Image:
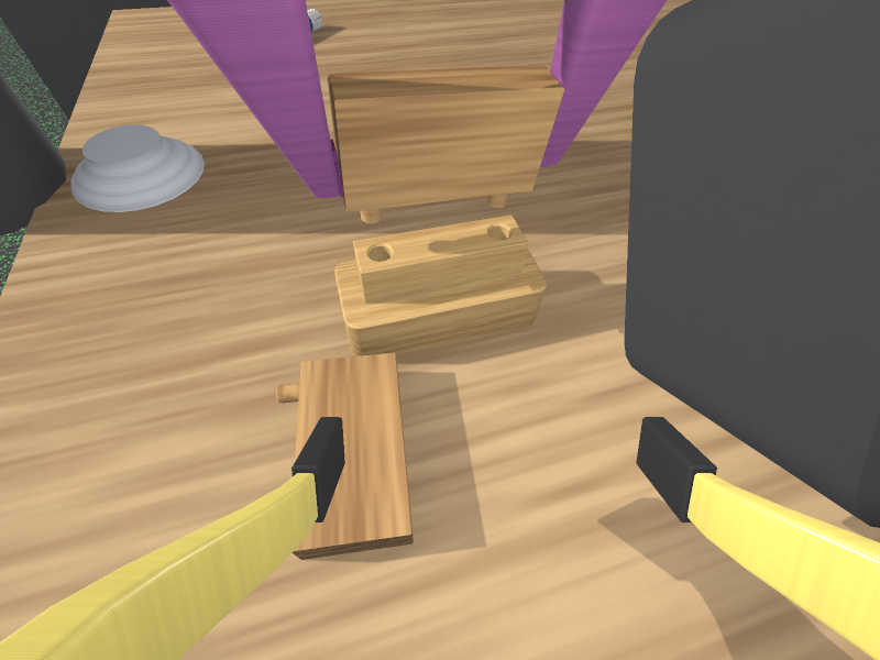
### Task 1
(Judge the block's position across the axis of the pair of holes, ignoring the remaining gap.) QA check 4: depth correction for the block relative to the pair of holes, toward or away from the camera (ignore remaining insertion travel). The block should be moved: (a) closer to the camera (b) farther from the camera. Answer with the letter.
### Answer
a

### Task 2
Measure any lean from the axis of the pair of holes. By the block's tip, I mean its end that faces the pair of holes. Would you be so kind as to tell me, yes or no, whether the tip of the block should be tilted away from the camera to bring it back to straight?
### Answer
No

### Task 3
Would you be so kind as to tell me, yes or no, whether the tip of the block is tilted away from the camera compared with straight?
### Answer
Yes

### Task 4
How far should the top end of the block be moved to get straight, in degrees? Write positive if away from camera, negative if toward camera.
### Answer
+2°

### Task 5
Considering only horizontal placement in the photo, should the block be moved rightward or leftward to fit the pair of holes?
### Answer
It should be moved rightward.

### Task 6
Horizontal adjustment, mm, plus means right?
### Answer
2 mm

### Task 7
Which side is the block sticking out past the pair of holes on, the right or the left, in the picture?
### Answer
left

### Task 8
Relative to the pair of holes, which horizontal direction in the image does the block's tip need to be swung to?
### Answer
Right

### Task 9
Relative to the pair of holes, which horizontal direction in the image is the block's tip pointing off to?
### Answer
Left
